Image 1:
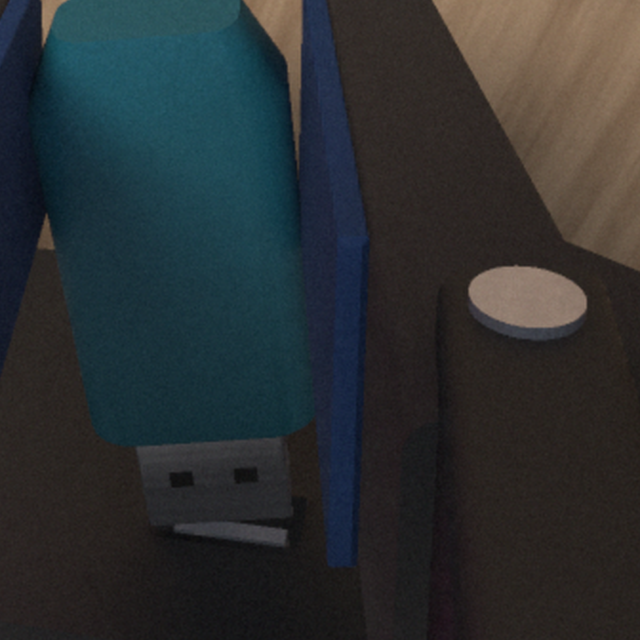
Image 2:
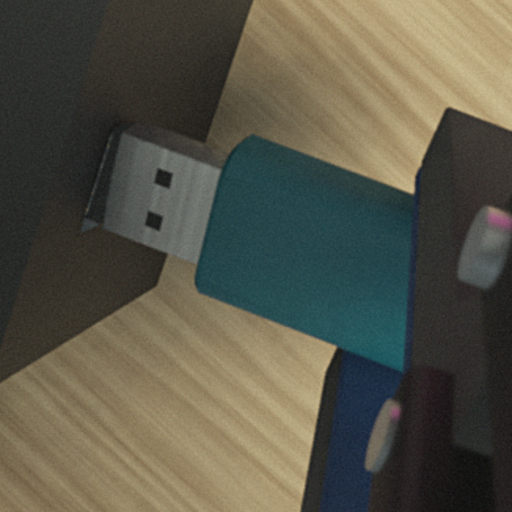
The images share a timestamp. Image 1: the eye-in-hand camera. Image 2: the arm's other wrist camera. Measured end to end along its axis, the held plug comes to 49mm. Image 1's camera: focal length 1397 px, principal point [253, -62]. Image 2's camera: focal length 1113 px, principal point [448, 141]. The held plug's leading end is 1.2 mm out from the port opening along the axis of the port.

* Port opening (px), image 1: [231, 513]
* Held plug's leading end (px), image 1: [221, 501]
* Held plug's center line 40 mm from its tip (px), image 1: [163, 123]
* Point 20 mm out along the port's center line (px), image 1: [210, 349]
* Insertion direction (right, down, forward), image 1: [0.07, 0.85, 0.52]
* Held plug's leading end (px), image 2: [119, 173]
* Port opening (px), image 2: [106, 177]
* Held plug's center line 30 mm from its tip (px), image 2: [376, 271]
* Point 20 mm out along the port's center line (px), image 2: [273, 247]
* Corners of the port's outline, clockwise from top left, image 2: [113, 127], [133, 121], [100, 224], [79, 233]
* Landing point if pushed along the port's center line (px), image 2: [110, 169]
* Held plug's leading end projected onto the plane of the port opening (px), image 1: [222, 510]
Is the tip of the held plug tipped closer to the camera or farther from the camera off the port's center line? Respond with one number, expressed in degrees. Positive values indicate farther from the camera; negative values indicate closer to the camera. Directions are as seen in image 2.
-1
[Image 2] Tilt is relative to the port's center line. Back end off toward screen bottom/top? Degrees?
Toward screen top, 2°
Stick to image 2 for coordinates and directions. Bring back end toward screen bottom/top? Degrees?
Toward screen bottom, 2°
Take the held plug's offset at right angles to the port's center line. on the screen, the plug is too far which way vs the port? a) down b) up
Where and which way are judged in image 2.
b
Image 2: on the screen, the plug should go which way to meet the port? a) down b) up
a
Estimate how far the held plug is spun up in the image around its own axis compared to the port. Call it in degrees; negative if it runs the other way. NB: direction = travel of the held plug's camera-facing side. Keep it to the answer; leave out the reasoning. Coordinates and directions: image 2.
-12
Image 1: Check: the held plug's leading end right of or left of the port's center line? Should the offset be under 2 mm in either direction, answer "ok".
ok
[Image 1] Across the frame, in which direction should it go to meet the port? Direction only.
right
